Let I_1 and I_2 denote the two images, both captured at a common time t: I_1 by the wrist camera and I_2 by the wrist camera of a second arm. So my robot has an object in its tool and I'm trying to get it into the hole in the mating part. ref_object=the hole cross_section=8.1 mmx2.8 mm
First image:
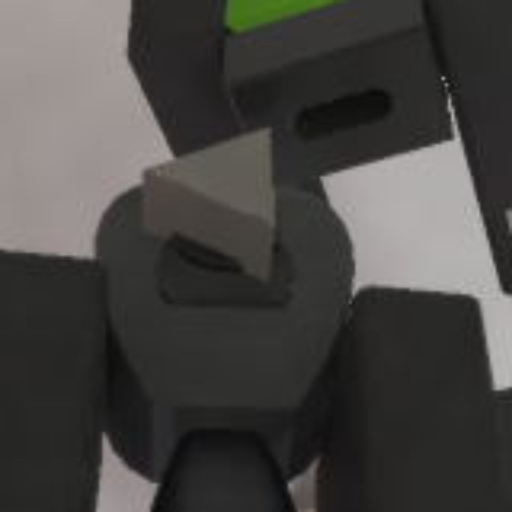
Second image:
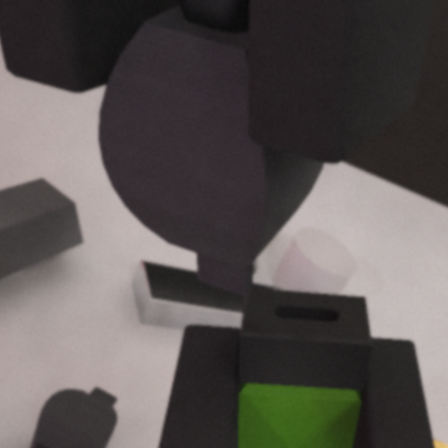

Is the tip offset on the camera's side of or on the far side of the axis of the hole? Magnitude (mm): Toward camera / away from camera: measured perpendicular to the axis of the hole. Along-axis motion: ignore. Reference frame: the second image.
Far side, 0.5 mm

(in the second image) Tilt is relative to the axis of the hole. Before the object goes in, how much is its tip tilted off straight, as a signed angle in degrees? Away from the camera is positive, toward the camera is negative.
+6°

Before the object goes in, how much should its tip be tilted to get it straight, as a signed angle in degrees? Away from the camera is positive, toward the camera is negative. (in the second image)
-6°

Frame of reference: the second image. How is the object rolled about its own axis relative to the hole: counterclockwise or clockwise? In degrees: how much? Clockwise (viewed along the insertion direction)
Clockwise, 23°

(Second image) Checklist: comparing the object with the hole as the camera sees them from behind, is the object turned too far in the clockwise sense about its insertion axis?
Yes
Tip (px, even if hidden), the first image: [217, 168]
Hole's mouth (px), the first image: [341, 115]
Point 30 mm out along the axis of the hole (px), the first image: [358, 376]
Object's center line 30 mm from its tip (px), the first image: [222, 474]
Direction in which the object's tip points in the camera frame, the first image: [-0.04, -0.81, 0.59]
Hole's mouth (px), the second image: [306, 312]
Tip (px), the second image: [225, 284]
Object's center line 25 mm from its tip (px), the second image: [219, 56]
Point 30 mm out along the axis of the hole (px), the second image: [335, 34]
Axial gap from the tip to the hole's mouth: 2.9 mm
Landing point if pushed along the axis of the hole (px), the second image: [225, 305]
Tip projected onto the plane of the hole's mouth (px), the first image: [218, 147]
